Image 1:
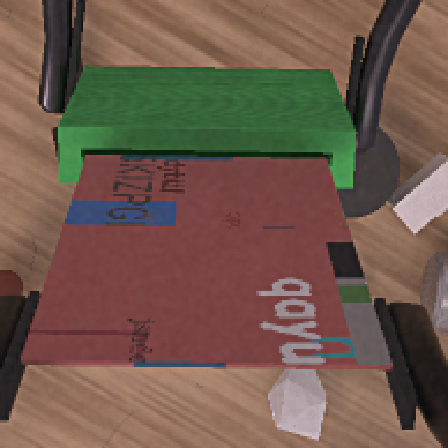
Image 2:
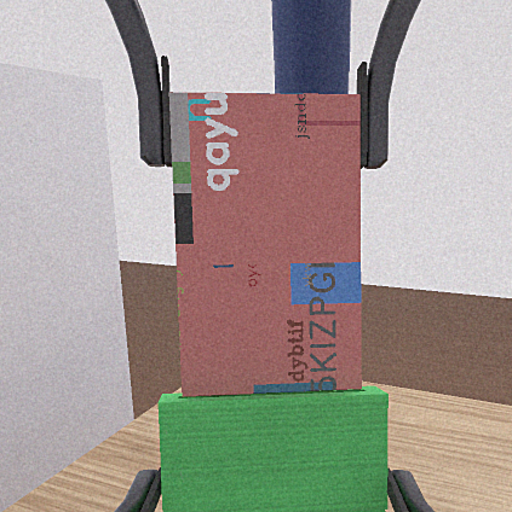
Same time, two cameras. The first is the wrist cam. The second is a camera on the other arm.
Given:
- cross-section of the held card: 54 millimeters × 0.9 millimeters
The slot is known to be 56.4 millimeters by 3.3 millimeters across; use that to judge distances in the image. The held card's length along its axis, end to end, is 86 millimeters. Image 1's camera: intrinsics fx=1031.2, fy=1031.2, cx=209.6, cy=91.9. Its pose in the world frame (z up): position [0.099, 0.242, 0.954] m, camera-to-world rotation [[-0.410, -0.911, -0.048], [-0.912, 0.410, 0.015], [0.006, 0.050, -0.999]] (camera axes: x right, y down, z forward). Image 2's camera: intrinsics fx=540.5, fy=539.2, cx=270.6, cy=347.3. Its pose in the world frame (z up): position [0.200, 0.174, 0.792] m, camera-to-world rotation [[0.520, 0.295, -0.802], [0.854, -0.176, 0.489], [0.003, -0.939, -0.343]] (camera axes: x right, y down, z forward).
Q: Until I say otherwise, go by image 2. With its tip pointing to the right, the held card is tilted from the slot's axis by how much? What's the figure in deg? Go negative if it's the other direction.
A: 0
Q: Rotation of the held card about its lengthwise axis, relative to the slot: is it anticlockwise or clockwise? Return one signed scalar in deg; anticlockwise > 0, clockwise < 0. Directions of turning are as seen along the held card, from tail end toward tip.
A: 0
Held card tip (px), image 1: [206, 158]
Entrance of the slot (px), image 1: [206, 157]
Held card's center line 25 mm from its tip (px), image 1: [206, 201]
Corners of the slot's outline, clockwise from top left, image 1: [81, 148], [332, 153], [331, 166], [81, 162]
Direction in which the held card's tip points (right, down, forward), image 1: [0.00, -0.29, 0.96]
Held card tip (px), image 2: [273, 392]
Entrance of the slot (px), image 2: [273, 393]
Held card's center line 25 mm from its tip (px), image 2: [271, 309]
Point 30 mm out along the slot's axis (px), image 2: [271, 293]
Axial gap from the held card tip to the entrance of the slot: 0.0003 m
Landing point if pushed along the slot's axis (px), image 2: [273, 393]
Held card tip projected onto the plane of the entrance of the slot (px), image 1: [206, 157]
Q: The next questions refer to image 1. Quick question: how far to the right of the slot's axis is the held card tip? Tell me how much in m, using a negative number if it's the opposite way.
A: 0.0000
